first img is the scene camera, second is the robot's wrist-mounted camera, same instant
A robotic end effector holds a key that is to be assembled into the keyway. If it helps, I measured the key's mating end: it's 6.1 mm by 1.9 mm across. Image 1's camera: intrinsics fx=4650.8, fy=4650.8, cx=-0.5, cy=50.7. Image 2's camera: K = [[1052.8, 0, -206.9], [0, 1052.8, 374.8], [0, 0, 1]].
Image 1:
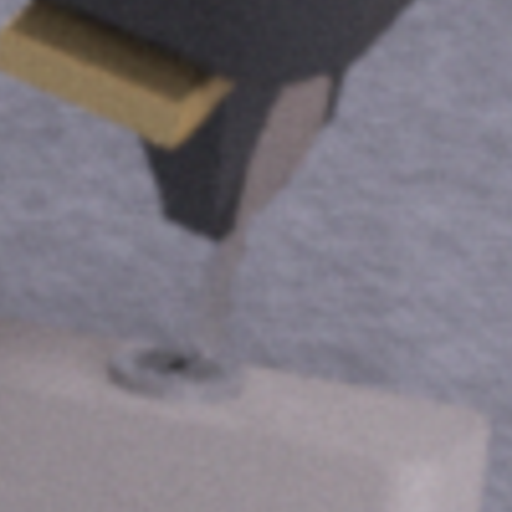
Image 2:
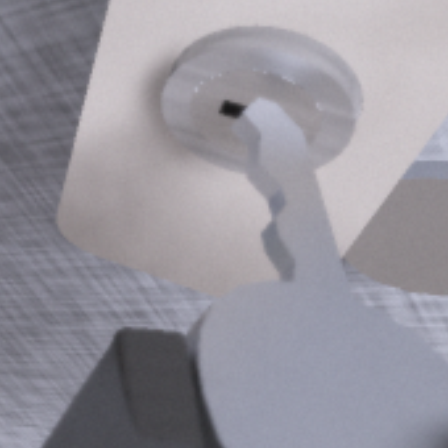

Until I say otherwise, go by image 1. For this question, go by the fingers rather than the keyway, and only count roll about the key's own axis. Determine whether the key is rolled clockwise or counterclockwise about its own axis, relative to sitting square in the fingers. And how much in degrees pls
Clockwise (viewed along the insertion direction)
Clockwise, 15 degrees
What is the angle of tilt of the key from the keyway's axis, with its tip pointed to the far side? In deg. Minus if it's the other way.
+24
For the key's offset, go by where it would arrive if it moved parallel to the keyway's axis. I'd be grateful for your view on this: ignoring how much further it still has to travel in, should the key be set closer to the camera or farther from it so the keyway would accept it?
farther
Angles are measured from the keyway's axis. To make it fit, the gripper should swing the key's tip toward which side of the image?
Right
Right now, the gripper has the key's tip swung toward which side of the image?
Left
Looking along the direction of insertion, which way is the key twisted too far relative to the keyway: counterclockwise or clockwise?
clockwise
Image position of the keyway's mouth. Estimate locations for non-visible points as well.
(177,365)
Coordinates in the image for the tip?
(204,356)
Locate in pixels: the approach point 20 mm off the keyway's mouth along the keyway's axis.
(192,218)
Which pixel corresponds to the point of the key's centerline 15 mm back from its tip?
(224,268)
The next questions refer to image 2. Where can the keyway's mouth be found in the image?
(254,115)
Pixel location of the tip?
(260,108)
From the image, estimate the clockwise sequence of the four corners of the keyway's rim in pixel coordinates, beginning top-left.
(224,98), (291,118), (283,132), (218,113)
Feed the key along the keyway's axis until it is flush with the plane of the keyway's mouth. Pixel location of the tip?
(267,91)
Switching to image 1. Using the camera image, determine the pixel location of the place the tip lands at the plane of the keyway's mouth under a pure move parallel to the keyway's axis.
(203,371)
